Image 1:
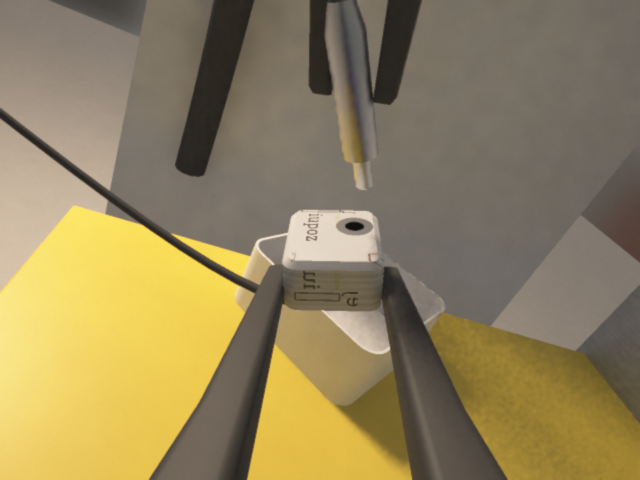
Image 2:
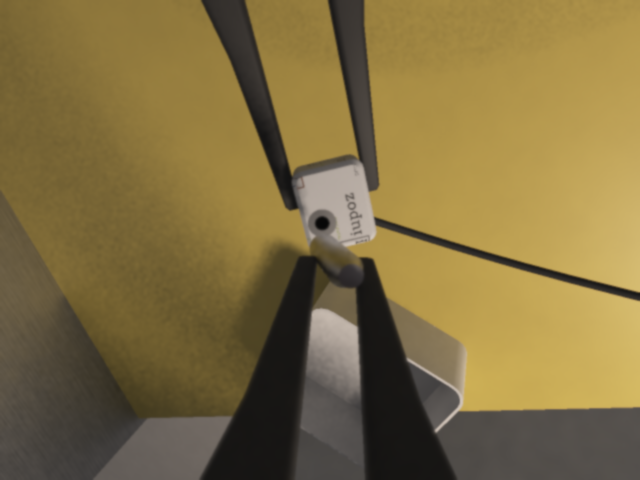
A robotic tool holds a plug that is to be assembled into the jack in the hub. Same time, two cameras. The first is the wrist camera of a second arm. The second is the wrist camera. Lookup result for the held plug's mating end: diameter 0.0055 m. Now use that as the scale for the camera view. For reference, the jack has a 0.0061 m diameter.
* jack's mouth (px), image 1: [354, 226]
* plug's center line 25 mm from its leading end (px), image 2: [331, 256]
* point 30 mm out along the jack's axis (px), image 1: [358, 131]
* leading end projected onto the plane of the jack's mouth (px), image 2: [317, 233]
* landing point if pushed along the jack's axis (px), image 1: [362, 221]
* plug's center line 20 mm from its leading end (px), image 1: [357, 125]
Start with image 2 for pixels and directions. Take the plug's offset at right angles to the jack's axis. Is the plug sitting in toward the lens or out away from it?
out
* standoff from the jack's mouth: 12 mm
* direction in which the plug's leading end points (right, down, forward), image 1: [0.17, 0.78, 0.60]
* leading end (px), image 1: [364, 186]
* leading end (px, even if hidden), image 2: [318, 242]
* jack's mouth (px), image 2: [322, 223]
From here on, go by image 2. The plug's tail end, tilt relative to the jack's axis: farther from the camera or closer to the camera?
closer
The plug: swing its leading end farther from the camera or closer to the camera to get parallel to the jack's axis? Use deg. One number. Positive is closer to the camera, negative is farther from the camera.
8
